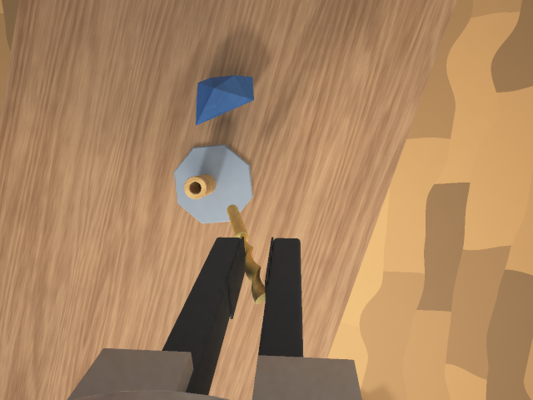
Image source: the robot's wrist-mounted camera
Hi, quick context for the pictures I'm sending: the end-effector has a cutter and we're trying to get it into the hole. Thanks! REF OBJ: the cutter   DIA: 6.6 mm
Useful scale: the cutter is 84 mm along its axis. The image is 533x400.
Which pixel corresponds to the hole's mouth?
(195, 187)

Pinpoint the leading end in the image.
(232, 209)

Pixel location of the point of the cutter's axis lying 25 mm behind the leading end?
(238, 227)

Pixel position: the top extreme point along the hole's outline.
(194, 181)

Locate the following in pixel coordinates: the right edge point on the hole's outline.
(201, 187)

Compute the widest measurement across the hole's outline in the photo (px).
12

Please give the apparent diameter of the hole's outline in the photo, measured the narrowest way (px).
12

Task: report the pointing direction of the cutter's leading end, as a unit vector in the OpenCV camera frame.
[-0.23, -0.34, 0.91]

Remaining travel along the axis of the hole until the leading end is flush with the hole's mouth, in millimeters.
2.8 mm

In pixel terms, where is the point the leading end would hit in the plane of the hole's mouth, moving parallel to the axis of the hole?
(233, 208)

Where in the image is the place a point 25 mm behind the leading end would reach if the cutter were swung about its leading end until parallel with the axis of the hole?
(223, 217)

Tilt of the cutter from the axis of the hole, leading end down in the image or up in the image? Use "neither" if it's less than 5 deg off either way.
up

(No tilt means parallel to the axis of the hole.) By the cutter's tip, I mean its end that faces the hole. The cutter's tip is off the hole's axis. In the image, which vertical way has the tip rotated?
Up

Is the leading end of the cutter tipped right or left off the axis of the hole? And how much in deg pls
17 deg left

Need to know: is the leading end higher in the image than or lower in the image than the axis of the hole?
lower

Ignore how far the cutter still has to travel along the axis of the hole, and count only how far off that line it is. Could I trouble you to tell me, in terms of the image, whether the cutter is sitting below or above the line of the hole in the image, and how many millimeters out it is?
Below, 12.3 mm

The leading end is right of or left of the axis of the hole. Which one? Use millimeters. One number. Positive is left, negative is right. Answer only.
-22.7

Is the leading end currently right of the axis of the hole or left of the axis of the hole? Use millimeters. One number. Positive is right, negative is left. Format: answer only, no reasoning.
22.7
